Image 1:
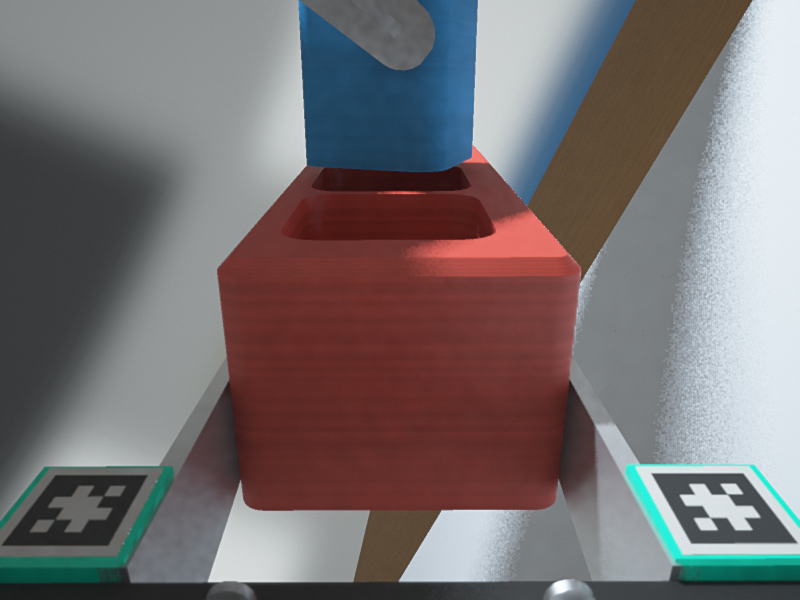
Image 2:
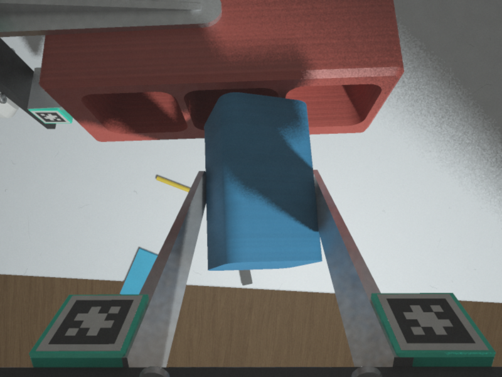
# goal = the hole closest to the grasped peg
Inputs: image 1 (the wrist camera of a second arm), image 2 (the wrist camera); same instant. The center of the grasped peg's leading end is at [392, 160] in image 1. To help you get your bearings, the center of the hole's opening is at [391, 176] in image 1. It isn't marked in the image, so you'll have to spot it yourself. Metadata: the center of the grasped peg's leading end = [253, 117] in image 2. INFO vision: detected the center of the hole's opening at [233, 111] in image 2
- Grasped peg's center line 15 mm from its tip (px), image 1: [392, 104]
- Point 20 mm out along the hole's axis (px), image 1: [391, 98]
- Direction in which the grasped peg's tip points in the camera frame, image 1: [0.00, 0.94, 0.34]
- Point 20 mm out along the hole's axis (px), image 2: [234, 153]
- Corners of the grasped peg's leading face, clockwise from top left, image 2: [223, 90], [312, 101], [276, 137], [201, 130]
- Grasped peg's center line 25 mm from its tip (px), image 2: [256, 170]
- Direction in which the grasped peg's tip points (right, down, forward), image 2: [-0.05, -0.96, 0.27]
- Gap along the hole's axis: 3.0 mm
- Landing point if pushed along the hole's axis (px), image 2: [253, 111]
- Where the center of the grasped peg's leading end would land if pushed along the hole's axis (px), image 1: [392, 170]
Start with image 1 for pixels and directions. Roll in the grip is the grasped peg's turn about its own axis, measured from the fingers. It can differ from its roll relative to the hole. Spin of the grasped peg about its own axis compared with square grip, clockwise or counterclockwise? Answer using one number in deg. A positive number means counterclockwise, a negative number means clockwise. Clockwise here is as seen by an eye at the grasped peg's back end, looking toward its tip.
-20
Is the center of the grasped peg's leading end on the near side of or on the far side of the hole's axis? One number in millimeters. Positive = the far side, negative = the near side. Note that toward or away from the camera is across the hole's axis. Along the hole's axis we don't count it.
9.0
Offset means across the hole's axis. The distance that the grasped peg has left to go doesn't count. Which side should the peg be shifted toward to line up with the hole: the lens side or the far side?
the lens side
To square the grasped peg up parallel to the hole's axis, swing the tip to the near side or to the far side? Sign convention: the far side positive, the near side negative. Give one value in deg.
1
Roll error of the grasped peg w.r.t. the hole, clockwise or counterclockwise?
Clockwise
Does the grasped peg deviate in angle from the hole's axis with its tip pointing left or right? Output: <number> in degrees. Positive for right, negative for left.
0
